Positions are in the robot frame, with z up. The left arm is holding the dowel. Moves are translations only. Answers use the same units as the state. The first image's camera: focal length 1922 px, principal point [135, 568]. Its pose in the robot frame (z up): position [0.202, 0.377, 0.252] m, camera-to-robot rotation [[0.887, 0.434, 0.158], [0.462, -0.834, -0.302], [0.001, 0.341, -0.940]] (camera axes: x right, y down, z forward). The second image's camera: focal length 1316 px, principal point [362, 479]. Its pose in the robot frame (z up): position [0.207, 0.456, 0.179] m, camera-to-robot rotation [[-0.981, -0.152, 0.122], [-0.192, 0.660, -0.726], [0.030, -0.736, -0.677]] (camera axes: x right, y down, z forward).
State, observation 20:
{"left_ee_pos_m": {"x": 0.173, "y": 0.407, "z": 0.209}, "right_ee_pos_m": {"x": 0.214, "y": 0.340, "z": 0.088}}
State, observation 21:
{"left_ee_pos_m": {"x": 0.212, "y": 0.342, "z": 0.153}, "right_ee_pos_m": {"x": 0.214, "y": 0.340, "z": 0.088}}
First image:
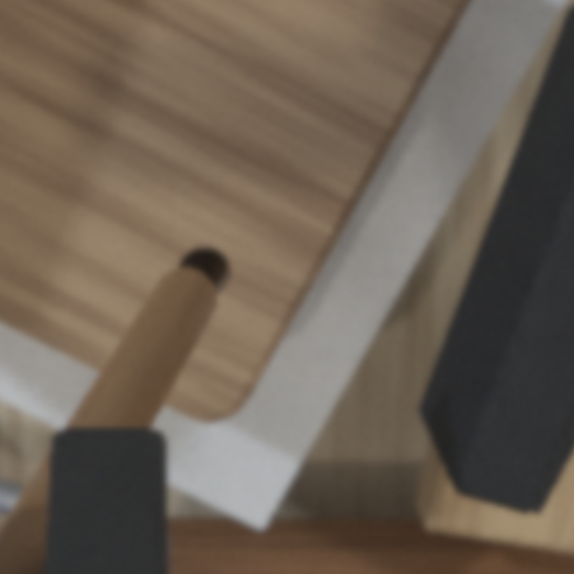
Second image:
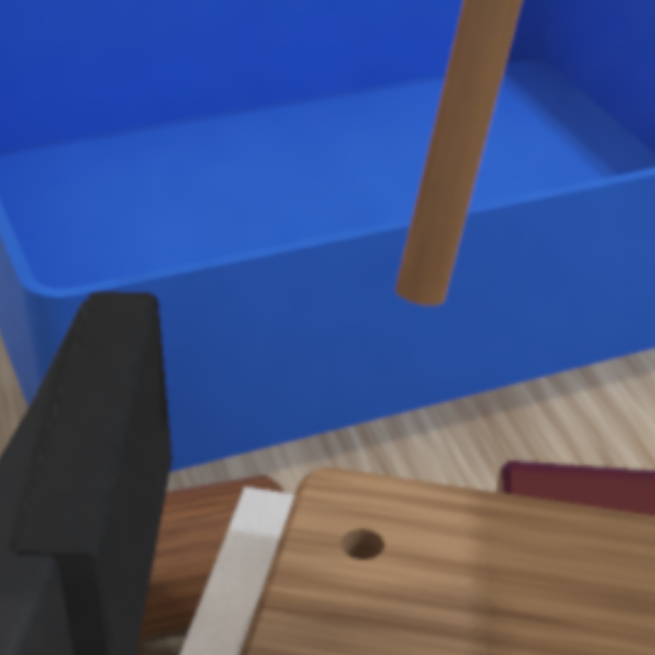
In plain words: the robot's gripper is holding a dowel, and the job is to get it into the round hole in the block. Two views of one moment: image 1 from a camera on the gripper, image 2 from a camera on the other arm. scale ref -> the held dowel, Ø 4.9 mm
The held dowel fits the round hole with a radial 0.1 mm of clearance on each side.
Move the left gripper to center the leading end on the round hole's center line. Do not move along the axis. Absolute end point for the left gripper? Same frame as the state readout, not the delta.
{"x": 0.217, "y": 0.338, "z": 0.153}
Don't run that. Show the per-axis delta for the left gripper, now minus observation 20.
{"x": 0.039, "y": -0.065, "z": -0.056}
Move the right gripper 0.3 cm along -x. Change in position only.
{"x": -0.003, "y": 0.000, "z": 0.000}
